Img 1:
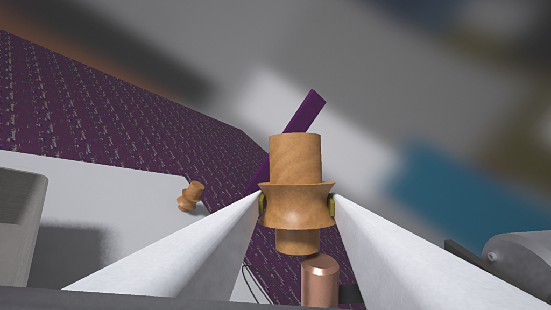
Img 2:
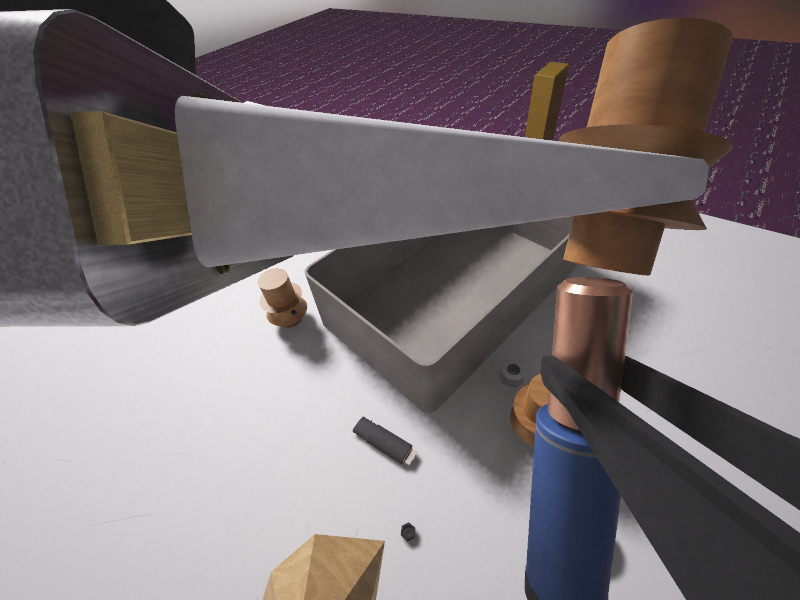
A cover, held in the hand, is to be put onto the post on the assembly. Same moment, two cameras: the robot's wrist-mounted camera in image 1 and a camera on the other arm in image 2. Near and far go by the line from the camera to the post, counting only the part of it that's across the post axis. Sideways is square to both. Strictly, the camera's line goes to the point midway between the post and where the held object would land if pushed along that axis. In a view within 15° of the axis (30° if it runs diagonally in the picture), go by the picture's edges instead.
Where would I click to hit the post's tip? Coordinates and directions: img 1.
(320, 260)

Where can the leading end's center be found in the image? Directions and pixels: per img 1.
(297, 248)

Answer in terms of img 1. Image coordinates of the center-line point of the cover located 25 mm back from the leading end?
(296, 202)

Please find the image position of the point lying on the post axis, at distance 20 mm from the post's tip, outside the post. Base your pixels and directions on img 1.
(320, 222)

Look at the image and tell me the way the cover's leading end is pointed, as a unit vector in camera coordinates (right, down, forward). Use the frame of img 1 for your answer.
[0.02, 1.00, -0.07]

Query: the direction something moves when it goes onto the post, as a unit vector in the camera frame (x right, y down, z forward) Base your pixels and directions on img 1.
[0.01, 0.99, 0.10]

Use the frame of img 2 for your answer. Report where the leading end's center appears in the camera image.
(604, 267)

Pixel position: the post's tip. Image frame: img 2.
(594, 281)

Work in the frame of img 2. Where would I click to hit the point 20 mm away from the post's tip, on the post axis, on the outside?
(601, 208)

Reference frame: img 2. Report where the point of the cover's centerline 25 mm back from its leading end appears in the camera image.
(627, 183)

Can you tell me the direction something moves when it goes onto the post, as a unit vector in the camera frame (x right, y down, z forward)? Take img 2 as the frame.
[0.02, 0.97, 0.23]

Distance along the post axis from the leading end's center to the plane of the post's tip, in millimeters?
2.2 mm

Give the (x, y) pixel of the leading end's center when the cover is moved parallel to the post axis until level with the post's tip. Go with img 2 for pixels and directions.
(604, 274)

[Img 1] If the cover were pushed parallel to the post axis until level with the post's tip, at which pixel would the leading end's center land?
(297, 252)

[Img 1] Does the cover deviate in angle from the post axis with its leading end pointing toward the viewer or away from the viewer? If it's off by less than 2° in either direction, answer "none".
Toward

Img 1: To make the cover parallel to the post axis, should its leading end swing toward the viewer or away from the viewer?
Away

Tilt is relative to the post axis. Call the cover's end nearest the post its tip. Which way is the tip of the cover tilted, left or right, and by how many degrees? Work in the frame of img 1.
Right, 2 degrees

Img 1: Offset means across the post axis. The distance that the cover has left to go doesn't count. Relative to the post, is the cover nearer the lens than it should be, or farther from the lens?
Farther

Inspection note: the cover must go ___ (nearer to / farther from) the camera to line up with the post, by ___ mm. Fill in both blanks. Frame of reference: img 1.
Nearer to, 7.3 mm

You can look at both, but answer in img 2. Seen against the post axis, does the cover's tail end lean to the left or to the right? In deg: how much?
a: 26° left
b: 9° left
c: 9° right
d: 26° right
c
